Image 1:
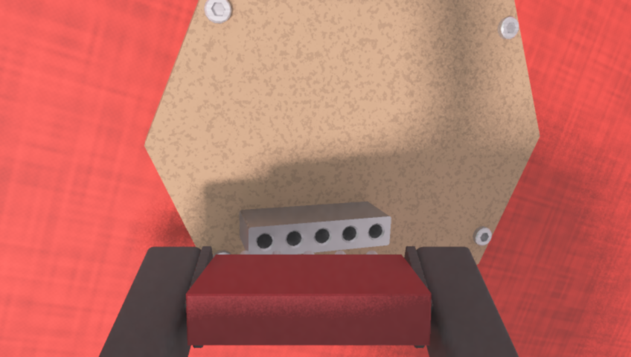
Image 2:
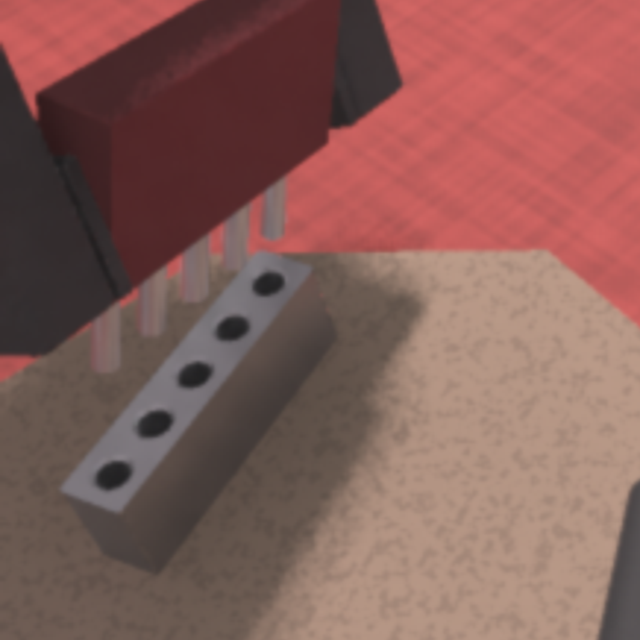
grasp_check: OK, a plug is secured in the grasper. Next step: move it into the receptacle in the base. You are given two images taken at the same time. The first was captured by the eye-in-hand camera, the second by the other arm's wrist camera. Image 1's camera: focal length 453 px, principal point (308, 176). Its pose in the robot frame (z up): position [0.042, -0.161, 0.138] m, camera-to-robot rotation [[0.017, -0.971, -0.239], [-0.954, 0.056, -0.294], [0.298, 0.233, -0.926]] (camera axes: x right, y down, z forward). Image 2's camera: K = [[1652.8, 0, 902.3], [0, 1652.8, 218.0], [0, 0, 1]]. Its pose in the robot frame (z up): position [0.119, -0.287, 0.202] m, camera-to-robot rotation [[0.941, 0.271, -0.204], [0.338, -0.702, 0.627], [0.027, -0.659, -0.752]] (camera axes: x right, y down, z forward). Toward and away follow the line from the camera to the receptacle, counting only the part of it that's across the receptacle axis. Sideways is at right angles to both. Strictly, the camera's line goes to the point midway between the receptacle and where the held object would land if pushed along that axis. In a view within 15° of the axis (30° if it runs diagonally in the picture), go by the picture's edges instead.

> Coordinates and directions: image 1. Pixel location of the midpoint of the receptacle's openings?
(322, 236)

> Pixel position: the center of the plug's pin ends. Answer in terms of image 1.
(308, 256)

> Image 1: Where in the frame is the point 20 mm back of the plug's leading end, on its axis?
(308, 282)

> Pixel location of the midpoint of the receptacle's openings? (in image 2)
(193, 372)

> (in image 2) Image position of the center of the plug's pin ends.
(194, 294)

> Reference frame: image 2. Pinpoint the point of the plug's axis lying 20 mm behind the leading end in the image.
(198, 166)

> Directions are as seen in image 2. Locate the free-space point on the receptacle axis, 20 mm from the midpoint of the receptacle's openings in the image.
(143, 272)

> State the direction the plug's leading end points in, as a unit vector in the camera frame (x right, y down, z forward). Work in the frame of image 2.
[-0.26, 0.79, 0.55]

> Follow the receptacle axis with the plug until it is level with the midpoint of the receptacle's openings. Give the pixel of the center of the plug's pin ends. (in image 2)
(211, 331)

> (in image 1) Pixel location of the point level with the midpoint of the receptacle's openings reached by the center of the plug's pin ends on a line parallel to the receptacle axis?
(300, 245)

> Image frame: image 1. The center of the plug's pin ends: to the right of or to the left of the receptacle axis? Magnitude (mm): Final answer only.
6.4 mm left

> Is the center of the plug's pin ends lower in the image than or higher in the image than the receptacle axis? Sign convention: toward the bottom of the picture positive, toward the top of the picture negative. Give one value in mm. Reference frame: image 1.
+1.7

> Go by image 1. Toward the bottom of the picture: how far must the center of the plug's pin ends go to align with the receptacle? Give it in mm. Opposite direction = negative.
-1.7

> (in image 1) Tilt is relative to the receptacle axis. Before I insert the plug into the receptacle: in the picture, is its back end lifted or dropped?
Lifted

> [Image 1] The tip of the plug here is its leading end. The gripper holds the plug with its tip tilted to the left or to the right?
The tip is tilted to the right.

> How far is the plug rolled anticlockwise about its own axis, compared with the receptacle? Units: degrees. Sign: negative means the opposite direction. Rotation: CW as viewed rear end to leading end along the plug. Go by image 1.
0

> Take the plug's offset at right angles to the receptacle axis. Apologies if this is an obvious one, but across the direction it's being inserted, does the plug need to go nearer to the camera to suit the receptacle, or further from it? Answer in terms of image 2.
nearer

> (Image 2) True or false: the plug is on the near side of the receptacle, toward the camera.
False
